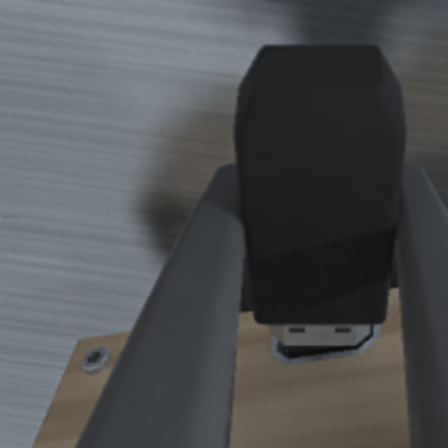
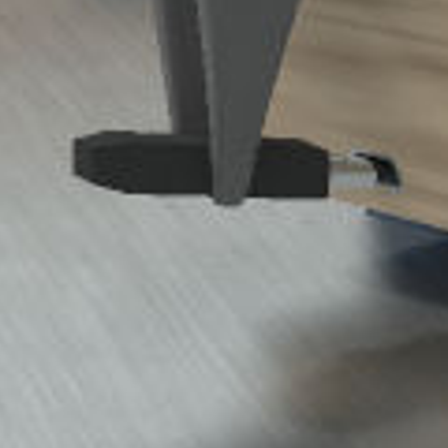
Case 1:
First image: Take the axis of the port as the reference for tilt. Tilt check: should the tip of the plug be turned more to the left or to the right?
right
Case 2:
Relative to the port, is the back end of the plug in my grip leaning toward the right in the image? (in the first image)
Yes
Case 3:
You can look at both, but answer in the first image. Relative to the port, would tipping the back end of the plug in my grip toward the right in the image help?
No
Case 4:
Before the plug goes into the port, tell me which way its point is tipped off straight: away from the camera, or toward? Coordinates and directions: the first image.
Away
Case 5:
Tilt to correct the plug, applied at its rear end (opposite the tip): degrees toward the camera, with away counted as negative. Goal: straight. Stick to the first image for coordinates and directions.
-18.0°
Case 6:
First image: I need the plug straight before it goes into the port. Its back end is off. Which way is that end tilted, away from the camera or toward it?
Toward the camera.
